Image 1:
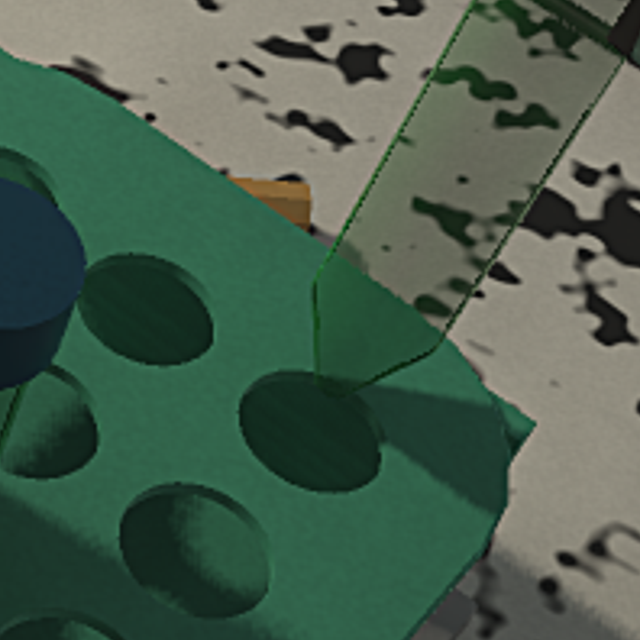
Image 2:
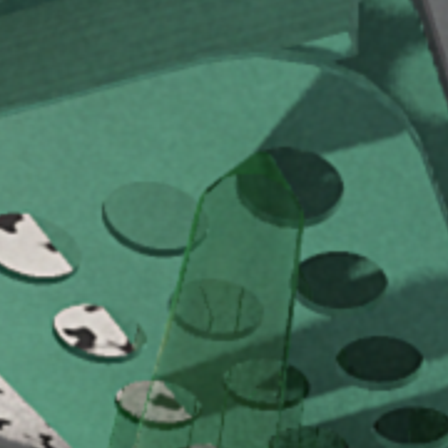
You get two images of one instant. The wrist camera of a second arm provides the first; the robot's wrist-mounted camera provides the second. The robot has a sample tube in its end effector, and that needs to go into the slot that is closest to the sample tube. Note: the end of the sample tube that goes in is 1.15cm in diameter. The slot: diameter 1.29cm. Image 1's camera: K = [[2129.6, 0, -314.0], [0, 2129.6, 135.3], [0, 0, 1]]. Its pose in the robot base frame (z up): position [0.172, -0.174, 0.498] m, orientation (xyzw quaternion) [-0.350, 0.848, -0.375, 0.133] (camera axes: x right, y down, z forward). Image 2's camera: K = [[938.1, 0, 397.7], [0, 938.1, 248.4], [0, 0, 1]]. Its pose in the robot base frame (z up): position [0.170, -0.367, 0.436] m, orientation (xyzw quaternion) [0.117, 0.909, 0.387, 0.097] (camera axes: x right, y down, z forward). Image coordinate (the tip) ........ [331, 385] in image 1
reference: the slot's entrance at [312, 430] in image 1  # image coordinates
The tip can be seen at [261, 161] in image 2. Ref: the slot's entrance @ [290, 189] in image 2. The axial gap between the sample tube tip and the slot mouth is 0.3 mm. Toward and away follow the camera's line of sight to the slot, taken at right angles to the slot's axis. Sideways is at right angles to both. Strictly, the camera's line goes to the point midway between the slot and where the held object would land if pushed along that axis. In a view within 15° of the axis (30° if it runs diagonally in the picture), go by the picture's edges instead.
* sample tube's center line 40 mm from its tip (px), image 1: [533, 52]
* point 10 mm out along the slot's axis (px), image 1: [350, 360]
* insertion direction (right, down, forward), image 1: [-0.10, 0.68, 0.73]
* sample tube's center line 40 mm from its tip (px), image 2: [208, 442]
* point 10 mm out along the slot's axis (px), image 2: [283, 249]
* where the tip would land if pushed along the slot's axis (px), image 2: [261, 159]
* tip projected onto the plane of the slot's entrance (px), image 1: [330, 387]

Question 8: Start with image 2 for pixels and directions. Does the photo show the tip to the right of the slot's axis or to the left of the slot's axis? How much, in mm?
left, 3.7 mm

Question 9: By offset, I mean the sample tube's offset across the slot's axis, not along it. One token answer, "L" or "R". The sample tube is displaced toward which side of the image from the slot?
L

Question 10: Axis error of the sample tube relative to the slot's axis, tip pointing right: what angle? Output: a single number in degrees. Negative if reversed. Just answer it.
1

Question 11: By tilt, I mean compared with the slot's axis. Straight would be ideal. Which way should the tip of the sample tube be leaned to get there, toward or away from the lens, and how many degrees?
Toward the lens, 4°

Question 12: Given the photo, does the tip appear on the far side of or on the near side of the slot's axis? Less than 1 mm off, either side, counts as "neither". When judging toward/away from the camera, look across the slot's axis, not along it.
near side

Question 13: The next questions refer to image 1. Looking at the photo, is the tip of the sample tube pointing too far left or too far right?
It's pointing too far left.
